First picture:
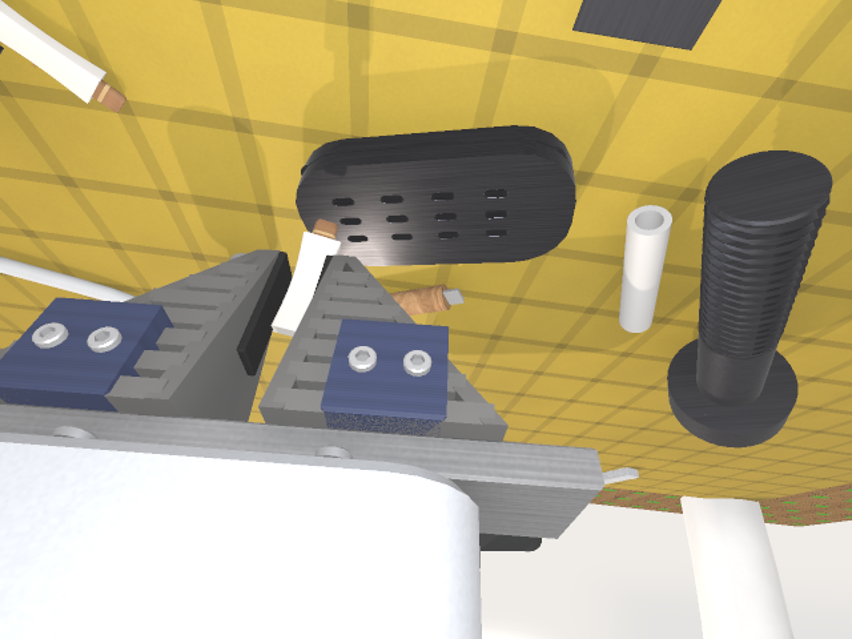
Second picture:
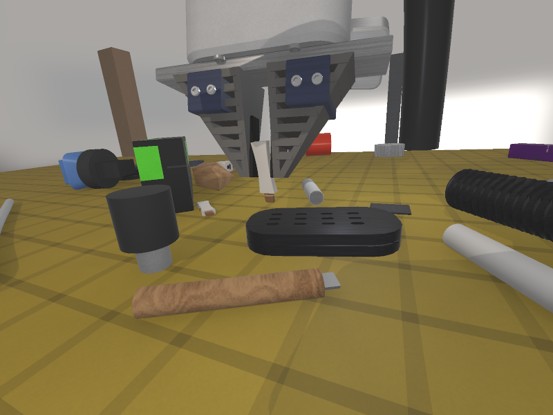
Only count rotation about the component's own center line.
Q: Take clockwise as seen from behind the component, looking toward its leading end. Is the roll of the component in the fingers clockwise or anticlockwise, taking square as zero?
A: clockwise
